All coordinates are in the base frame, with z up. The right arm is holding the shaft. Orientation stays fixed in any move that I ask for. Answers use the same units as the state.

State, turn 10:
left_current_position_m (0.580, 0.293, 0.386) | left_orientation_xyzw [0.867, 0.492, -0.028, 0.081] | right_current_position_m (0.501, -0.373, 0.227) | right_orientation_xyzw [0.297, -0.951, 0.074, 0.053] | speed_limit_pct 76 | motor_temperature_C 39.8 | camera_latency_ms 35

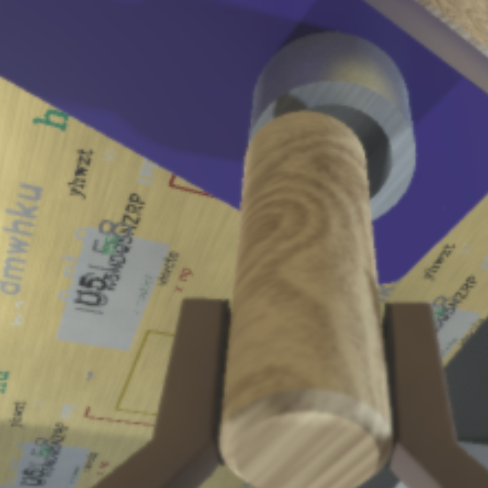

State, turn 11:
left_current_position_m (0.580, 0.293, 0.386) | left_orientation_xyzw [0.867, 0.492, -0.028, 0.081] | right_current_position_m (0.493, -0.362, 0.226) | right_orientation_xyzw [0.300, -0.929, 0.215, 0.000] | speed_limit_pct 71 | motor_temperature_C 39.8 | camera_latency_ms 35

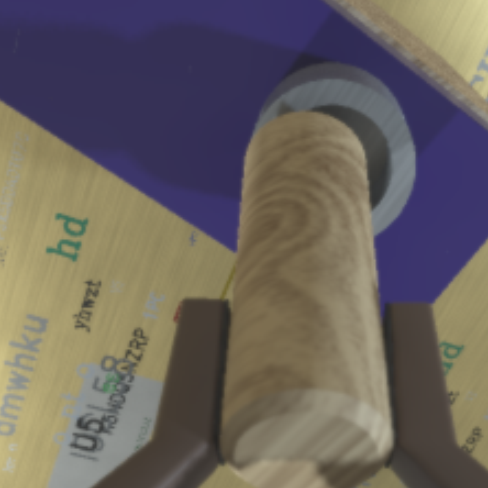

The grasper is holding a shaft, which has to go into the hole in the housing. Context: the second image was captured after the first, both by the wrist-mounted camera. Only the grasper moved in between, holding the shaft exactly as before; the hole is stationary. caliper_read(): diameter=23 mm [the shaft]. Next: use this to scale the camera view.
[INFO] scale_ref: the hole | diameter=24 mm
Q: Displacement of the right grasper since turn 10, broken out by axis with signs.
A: (-0.008, 0.011, -0.001)

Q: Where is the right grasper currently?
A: (0.493, -0.362, 0.226)
